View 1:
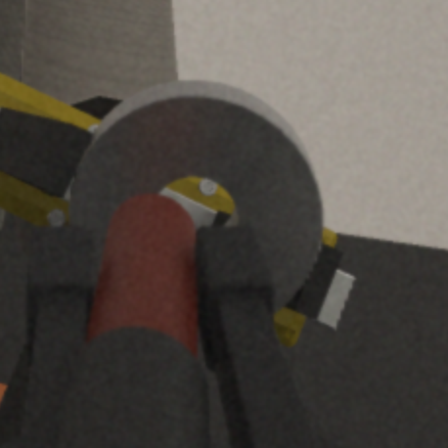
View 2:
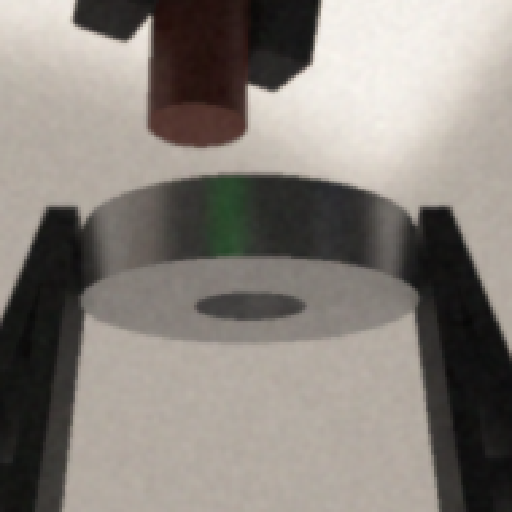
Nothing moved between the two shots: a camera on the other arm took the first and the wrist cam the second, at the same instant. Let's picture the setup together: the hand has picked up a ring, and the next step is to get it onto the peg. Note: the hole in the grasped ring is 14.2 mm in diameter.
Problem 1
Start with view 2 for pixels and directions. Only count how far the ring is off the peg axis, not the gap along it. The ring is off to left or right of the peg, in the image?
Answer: Right
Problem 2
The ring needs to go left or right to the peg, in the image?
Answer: Left
